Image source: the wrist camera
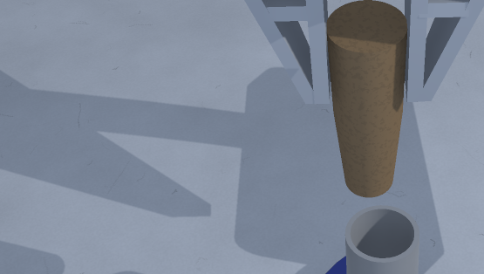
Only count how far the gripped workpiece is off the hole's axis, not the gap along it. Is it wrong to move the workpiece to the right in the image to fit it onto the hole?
No
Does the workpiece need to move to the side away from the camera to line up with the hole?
No
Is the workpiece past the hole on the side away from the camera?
Yes
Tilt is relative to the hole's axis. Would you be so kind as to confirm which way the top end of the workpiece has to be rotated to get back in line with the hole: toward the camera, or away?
Away
